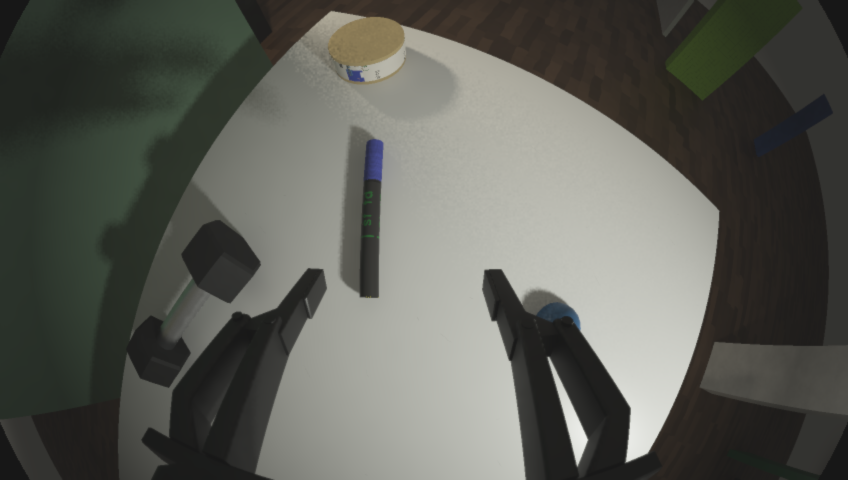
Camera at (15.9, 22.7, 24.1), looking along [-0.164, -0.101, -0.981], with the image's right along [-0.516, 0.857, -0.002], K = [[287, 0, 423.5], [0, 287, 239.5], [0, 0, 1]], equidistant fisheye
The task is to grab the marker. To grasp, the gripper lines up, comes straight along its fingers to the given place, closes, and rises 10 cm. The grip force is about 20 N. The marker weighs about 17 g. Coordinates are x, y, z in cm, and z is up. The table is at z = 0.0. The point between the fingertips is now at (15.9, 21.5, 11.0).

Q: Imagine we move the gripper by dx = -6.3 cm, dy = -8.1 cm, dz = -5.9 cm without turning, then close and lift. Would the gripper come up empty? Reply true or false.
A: true

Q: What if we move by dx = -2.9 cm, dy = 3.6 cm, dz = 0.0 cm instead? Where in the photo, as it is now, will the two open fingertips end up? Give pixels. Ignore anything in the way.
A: (421, 266) and (569, 263)

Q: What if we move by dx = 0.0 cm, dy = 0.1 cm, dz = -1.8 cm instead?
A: (338, 282) and (478, 283)
